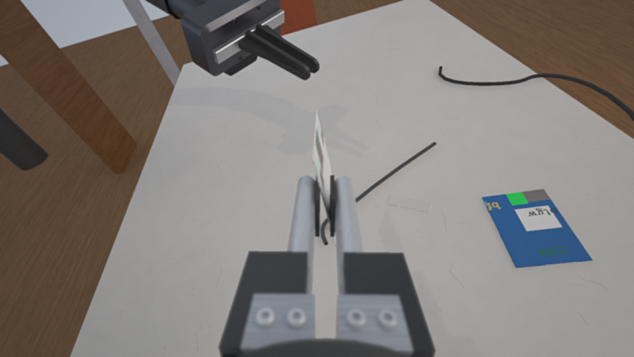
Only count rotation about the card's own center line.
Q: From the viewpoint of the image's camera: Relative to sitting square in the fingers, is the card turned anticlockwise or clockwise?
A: Anticlockwise
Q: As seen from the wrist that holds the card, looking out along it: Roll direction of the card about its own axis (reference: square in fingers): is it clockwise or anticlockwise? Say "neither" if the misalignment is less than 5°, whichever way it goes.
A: Anticlockwise
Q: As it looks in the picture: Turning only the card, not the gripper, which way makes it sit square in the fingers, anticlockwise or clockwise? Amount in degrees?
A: 13° clockwise
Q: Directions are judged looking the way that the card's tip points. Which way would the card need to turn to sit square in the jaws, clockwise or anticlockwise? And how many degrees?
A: 13° clockwise
